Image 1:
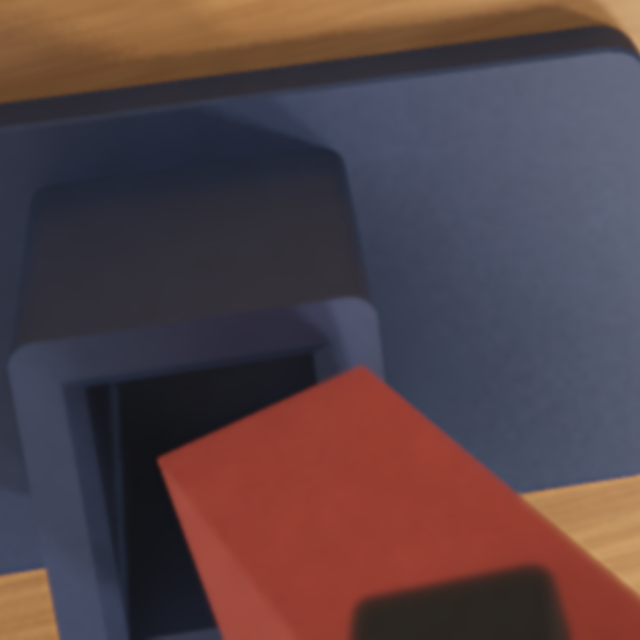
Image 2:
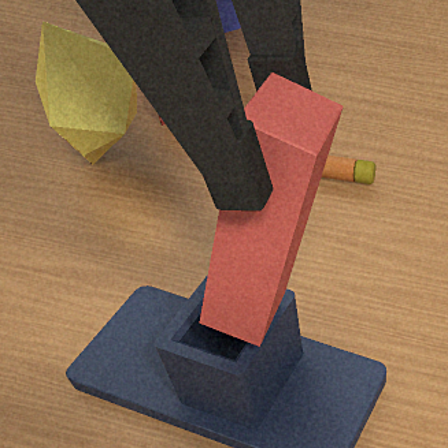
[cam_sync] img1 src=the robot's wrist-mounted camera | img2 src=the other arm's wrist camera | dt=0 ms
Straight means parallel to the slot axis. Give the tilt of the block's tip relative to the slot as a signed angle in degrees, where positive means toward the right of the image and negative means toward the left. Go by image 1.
-15.5°

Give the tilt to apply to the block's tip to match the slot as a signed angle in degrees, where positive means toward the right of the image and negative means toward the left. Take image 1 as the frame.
+15.5°

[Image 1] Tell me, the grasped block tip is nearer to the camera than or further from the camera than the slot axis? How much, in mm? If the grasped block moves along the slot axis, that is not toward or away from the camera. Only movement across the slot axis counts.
1 mm nearer

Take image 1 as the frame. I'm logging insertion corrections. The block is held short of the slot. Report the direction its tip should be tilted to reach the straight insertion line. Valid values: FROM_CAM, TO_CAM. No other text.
TO_CAM

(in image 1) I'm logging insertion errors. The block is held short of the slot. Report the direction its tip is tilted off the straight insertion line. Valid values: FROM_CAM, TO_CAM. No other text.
FROM_CAM

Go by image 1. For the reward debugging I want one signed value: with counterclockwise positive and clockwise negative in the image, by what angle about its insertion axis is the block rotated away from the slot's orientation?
9.6°

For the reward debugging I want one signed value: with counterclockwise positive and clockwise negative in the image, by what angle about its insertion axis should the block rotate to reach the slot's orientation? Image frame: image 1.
-9.6°

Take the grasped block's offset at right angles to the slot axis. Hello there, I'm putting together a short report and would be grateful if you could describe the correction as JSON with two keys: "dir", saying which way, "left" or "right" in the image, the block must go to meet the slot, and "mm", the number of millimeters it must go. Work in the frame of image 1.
{"dir": "left", "mm": 7}

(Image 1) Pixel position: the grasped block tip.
(306, 541)

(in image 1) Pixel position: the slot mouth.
(219, 511)

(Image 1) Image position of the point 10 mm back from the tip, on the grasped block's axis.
(347, 588)

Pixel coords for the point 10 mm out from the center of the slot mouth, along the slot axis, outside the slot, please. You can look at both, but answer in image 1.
(223, 582)

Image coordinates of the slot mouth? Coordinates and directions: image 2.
(227, 317)

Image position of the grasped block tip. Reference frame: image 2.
(244, 308)

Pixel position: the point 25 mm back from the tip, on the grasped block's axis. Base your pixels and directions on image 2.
(259, 245)

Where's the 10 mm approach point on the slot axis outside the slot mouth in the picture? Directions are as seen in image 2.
(220, 295)

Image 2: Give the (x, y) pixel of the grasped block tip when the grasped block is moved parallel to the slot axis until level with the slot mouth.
(247, 323)

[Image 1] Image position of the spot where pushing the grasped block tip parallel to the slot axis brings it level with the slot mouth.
(300, 494)
